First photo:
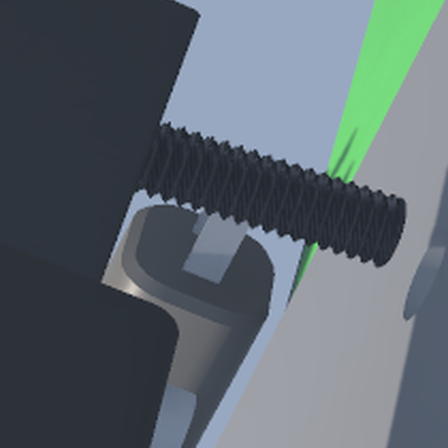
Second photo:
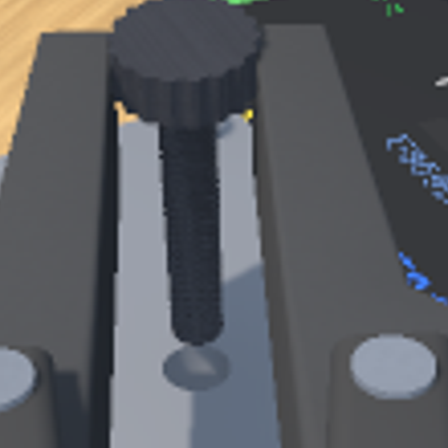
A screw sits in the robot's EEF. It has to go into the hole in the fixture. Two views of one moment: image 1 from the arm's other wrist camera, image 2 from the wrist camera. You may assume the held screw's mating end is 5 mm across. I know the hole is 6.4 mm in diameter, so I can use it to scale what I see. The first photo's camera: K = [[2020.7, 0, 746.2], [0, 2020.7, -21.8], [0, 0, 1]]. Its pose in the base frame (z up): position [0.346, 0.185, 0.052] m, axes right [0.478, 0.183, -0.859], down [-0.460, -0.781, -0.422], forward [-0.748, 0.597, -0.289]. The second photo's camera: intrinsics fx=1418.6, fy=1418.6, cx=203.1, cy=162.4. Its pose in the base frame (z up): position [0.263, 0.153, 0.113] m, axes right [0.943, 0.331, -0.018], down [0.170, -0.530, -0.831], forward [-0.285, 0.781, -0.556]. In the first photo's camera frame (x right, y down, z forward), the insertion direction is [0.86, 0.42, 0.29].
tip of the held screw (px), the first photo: [392, 233]
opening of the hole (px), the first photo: [425, 275]
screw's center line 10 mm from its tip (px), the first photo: [249, 187]
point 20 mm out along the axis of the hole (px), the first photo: [138, 154]
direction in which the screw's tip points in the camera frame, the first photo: [0.86, 0.34, 0.38]
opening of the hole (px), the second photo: [197, 367]
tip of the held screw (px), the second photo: [197, 327]
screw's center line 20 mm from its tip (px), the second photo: [189, 166]
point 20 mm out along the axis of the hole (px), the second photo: [192, 191]
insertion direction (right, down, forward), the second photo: [0.02, 0.83, 0.56]
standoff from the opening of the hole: 2.8 mm
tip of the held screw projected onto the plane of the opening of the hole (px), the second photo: [197, 350]
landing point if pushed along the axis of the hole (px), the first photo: [430, 249]
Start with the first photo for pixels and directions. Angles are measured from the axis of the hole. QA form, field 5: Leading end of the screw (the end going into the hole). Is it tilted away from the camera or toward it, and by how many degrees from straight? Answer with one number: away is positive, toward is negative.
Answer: 4.7°
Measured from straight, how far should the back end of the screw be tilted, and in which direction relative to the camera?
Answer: 4.7°, away from the camera
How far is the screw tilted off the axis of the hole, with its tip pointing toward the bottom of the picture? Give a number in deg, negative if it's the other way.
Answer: -5.3
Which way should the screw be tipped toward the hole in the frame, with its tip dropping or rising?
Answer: dropping
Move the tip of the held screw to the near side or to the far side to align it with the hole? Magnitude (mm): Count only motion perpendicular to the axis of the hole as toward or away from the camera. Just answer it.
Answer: 1.7 mm to the near side
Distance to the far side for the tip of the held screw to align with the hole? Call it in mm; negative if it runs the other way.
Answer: -1.7
